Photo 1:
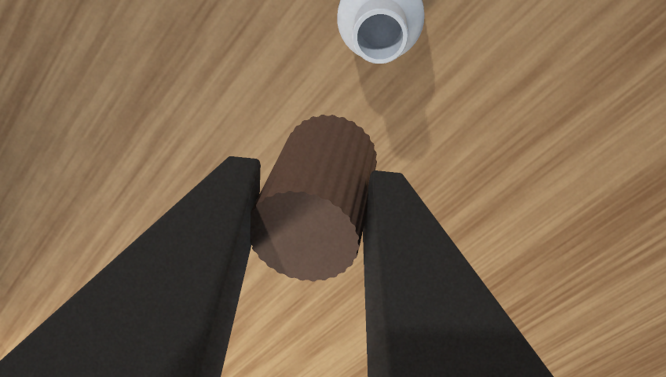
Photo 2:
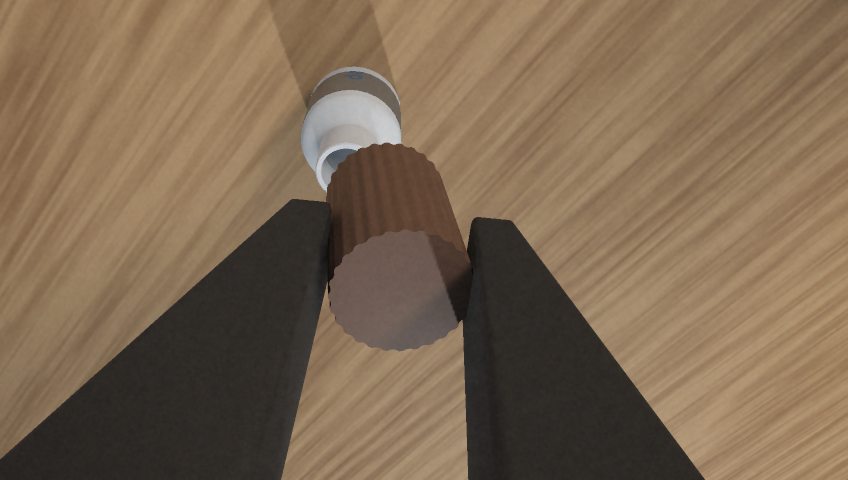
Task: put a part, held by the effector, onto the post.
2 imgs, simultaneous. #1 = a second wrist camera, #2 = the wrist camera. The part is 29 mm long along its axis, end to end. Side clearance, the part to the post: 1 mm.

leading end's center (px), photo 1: (330, 156)
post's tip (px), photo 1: (380, 37)
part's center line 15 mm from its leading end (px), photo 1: (317, 194)
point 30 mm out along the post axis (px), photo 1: (379, 80)
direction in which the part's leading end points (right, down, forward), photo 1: [0.17, -0.56, 0.81]
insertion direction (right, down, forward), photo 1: [0.08, -0.55, 0.83]
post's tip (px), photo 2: (347, 172)
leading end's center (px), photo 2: (385, 197)
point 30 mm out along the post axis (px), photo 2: (338, 241)
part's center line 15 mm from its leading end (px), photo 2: (393, 241)
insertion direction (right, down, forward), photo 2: [-0.04, -0.53, 0.85]
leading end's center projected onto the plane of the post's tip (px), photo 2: (387, 112)
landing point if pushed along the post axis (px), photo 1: (342, 87)
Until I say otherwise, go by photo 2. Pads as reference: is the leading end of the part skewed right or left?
left
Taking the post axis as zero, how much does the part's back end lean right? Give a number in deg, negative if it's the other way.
5.2
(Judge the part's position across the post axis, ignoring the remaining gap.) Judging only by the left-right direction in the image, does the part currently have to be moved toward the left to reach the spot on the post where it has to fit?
Yes
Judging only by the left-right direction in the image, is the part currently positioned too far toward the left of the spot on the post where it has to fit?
No
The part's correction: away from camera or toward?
Away from the camera.
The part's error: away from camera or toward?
Toward the camera.
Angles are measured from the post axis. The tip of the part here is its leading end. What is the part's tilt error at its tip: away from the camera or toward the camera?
The tip is off by 1.6° away from the camera.
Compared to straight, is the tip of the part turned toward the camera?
No
